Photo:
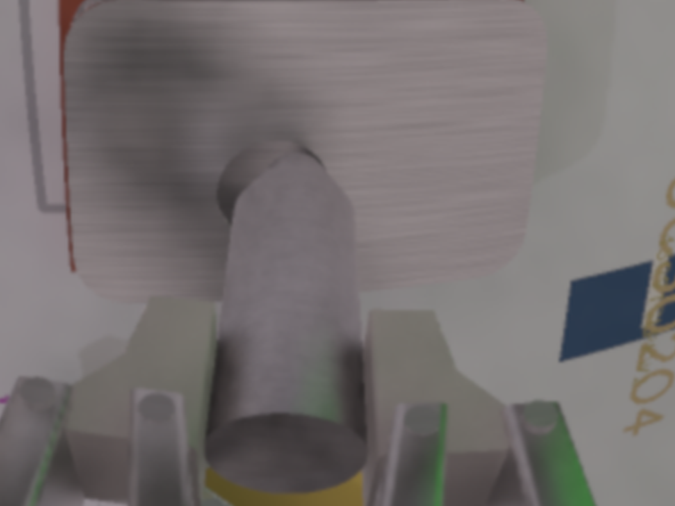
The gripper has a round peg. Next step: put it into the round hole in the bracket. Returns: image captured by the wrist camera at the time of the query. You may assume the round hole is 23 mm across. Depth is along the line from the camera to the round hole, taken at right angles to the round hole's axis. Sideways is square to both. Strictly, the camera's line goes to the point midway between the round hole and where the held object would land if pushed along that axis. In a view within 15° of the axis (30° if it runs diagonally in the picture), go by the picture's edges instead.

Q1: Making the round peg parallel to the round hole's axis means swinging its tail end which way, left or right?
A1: right

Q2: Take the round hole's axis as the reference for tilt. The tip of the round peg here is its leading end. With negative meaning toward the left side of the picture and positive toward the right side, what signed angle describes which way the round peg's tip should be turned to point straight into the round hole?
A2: -16°

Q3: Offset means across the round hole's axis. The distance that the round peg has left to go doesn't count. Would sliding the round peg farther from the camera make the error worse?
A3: No

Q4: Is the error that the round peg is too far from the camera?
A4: No

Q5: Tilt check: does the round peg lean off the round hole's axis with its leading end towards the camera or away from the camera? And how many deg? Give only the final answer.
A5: 10° towards

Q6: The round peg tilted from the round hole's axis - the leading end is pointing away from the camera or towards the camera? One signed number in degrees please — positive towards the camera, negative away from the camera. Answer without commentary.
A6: +10

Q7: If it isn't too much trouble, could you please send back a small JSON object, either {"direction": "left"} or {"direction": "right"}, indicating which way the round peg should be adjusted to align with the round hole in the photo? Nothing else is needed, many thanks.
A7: {"direction": "left"}

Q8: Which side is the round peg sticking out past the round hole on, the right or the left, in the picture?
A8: right

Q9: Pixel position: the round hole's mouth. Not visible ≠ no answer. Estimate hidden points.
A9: [273, 192]

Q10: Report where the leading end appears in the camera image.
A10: [295, 174]

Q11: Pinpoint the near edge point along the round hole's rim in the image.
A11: [252, 145]

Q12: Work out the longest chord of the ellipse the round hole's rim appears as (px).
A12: 114

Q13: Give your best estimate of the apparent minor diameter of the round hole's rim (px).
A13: 100

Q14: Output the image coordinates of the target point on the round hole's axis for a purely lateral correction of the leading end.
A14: [276, 200]

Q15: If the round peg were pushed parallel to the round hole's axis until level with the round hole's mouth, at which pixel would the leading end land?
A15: [292, 167]
